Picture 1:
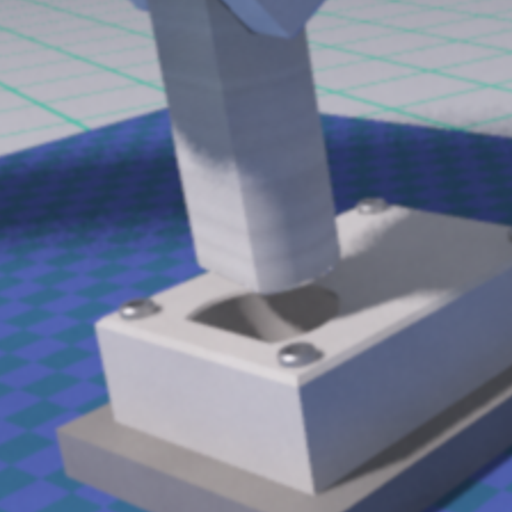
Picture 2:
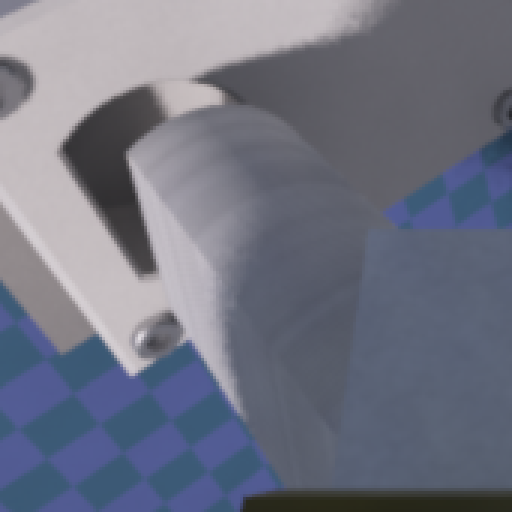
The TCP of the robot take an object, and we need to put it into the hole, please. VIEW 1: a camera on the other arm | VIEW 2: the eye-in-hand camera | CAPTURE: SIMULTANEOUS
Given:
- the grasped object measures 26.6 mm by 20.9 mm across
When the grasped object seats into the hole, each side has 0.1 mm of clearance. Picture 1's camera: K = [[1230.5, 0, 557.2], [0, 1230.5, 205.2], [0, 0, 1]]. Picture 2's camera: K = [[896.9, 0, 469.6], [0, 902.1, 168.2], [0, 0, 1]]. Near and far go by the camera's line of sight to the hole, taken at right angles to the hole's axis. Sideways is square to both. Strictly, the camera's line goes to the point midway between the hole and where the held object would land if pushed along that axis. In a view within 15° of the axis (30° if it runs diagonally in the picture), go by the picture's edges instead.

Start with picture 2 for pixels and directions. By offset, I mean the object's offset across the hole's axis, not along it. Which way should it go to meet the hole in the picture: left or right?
Left

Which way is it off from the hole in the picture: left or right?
Right

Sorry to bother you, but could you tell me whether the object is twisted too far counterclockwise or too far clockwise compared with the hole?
Clockwise
